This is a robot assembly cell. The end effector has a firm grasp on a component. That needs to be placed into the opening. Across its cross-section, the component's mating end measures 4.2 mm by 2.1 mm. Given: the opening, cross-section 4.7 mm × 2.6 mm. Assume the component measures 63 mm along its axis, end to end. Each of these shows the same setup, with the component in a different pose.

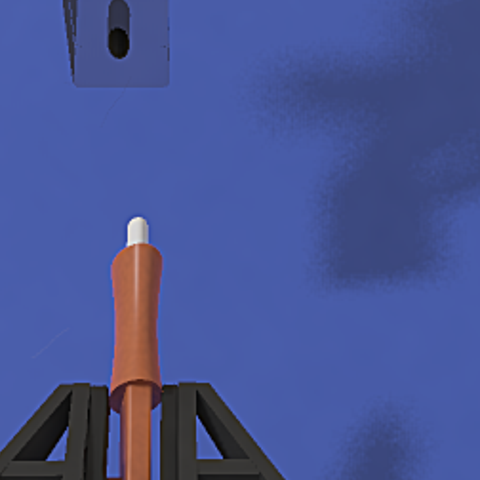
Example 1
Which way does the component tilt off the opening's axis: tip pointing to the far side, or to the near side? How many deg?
8° to the near side
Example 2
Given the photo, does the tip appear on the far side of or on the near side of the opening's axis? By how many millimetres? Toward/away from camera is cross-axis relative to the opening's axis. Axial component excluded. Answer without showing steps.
2 mm to the far side
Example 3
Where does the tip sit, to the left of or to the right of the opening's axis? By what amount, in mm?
2 mm right
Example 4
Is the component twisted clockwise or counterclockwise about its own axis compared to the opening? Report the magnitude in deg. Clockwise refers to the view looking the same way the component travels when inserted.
9° clockwise
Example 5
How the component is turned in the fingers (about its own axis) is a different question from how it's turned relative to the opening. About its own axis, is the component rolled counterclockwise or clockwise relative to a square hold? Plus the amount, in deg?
9° clockwise
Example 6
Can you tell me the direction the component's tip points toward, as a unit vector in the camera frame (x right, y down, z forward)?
[-0.01, -0.94, 0.34]
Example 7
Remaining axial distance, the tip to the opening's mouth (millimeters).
24 mm

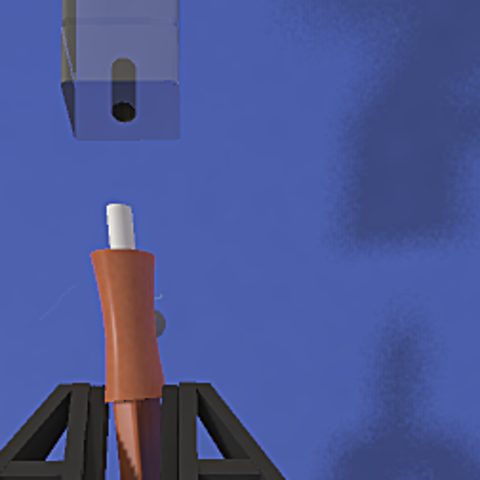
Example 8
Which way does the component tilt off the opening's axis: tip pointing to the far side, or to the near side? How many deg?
9° to the near side
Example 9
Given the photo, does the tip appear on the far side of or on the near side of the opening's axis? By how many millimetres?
2 mm to the near side
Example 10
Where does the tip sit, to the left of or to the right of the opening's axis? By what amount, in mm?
0 mm
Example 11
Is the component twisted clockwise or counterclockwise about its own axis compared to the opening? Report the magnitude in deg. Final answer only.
19° counterclockwise
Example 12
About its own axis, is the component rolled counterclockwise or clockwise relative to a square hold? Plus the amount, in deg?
19° counterclockwise
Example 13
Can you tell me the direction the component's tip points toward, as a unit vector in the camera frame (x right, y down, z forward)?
[-0.10, -1.00, 0.01]
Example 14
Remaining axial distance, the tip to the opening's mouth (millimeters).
11 mm

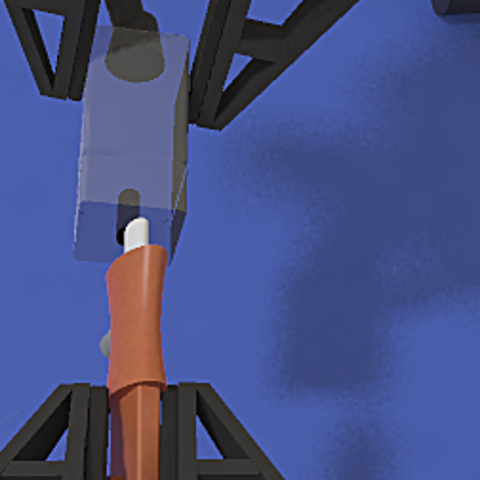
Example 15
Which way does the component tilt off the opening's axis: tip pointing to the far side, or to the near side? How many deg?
1° to the near side
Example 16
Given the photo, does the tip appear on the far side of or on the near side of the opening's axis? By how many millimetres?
7 mm to the near side
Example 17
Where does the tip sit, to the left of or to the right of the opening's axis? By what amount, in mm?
1 mm right
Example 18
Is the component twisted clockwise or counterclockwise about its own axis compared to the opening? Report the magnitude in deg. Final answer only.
16° clockwise
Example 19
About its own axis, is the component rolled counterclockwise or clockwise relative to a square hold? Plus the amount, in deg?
25° clockwise
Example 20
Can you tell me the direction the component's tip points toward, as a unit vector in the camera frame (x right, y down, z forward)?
[-0.01, -0.94, 0.34]
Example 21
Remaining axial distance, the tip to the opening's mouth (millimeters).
3 mm
